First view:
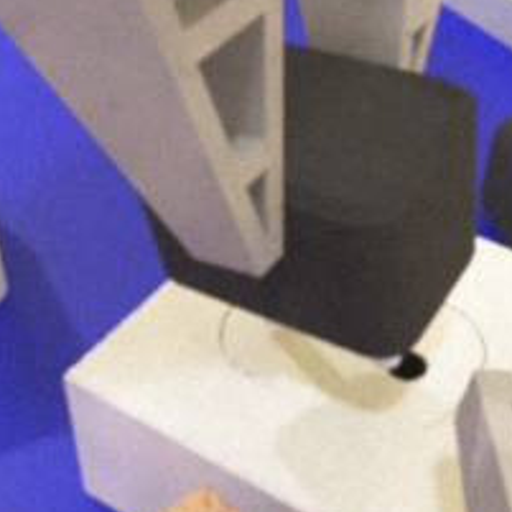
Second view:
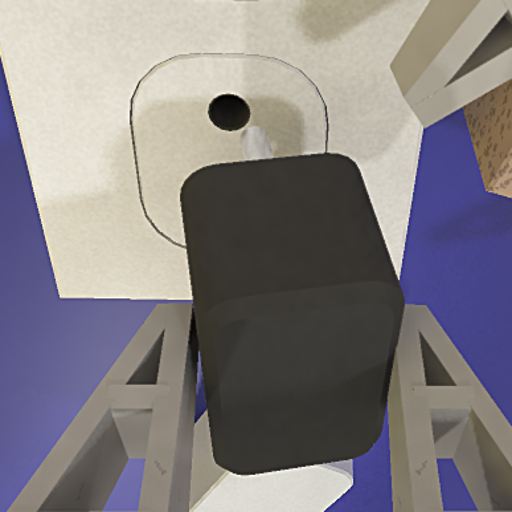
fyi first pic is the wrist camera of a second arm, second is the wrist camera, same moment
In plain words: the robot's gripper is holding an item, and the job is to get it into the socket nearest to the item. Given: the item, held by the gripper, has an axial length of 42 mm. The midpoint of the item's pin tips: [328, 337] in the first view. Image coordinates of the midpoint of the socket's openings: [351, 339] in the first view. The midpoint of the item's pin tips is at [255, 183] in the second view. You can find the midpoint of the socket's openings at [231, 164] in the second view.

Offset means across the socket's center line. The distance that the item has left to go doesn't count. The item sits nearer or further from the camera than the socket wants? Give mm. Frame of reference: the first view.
Nearer, 3 mm.
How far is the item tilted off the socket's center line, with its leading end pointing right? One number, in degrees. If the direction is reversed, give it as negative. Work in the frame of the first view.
9
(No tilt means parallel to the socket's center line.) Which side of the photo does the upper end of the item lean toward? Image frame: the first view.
The left.
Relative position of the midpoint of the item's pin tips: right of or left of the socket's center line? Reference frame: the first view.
left
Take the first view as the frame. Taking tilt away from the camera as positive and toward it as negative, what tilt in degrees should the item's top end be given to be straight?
+7°
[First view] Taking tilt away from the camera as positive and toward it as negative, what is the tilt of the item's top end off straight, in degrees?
-7°
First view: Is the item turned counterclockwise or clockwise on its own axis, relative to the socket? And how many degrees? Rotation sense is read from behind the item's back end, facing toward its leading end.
counterclockwise, 1 deg
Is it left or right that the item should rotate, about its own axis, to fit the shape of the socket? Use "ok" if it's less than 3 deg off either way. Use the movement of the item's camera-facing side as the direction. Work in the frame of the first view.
ok
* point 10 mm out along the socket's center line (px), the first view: [356, 289]
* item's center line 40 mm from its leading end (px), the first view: [291, 123]
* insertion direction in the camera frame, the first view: [0.03, 0.67, 0.74]
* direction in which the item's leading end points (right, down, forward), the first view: [0.21, 0.59, 0.78]
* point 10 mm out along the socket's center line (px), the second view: [227, 202]
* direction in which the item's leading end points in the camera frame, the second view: [-0.19, -0.76, 0.62]
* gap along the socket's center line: 3 mm
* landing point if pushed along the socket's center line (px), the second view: [255, 174]
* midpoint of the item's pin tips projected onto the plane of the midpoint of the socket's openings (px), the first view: [327, 349]
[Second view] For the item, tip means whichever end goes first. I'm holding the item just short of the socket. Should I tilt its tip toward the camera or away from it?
Away from the camera.
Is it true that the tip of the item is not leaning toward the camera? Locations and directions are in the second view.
No
